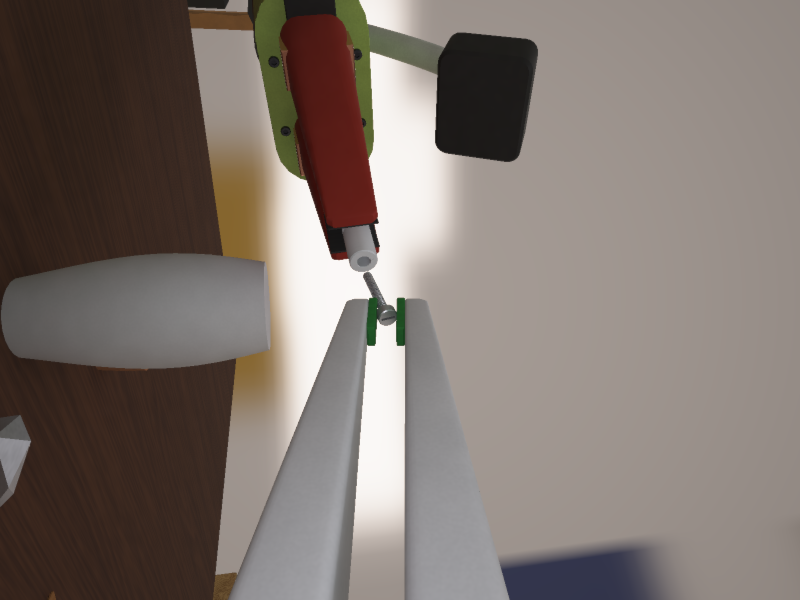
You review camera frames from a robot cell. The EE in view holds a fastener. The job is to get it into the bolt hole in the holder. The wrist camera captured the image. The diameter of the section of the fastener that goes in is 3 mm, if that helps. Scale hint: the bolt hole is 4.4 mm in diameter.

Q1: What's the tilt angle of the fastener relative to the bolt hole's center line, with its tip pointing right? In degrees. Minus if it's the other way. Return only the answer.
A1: -7

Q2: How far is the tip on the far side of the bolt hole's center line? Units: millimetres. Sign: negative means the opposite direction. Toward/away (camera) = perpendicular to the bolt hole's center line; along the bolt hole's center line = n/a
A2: 0.0

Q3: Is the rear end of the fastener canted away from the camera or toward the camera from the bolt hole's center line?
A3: toward

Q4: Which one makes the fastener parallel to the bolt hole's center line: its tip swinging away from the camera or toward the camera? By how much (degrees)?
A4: toward, 8 degrees
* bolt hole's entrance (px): (363, 261)
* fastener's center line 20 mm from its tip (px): (385, 311)
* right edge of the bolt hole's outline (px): (370, 260)
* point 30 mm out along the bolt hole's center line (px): (380, 329)
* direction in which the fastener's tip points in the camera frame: [-0.31, -0.55, 0.77]
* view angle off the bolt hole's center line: 41 degrees
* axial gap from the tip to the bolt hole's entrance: 6.5 mm
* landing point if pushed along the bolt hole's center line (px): (363, 261)
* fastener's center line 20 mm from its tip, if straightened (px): (378, 320)
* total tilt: 11 degrees
